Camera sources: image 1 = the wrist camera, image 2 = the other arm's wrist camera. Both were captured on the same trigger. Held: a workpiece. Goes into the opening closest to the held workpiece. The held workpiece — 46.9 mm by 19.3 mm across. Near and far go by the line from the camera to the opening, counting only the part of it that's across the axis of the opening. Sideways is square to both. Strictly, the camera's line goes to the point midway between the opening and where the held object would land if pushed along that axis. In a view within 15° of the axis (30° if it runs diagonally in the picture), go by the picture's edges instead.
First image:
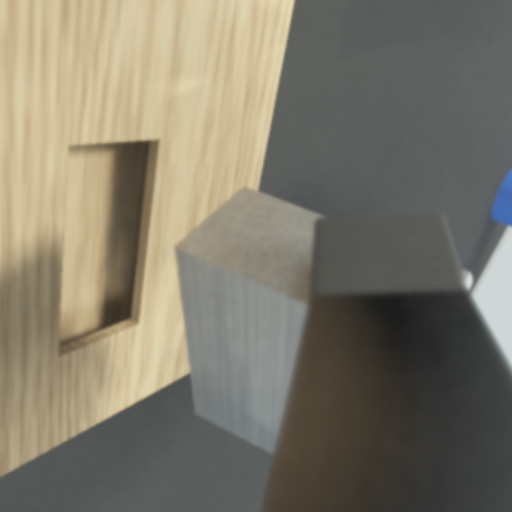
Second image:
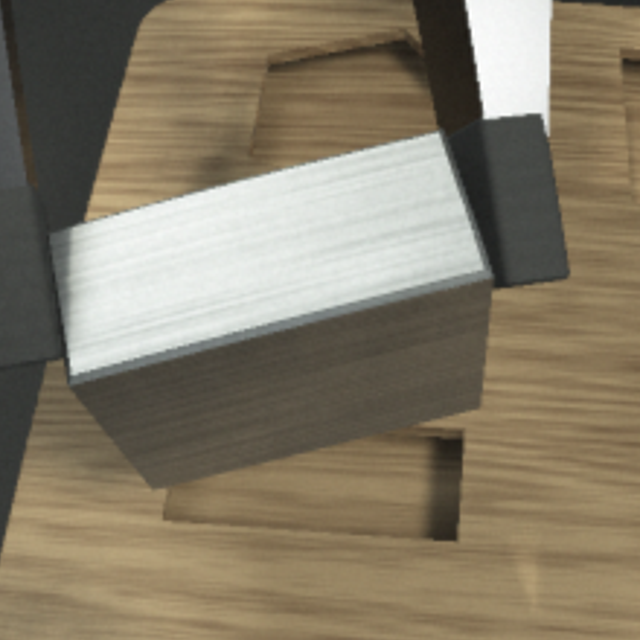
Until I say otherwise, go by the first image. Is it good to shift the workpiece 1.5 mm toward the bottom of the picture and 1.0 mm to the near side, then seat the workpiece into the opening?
No. Tilt the workpiece's tail end 7° toward the bottom of the picture and 9° to the near side, pivoting on its leading end. Roll it 19° clockwise, as seen from its tail end. Then make that move, and guide it straight in.

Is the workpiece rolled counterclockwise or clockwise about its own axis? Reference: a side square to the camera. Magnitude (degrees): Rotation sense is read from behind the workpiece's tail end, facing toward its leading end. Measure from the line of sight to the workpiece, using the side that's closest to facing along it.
35° clockwise
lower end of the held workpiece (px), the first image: (214, 307)
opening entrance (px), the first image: (109, 248)
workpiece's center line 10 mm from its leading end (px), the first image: (259, 327)
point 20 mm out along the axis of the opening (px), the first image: (172, 288)
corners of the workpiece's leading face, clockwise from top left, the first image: (174, 246), (238, 190), (241, 347), (194, 407)
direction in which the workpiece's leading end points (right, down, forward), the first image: [-0.90, -0.35, 0.25]
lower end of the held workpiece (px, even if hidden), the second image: (301, 388)
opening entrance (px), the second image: (314, 474)
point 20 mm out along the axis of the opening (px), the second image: (305, 413)
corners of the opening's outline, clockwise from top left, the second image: (181, 412), (464, 429), (457, 542), (161, 520)
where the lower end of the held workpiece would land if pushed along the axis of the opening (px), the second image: (316, 484)
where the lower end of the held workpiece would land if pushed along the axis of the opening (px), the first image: (116, 244)
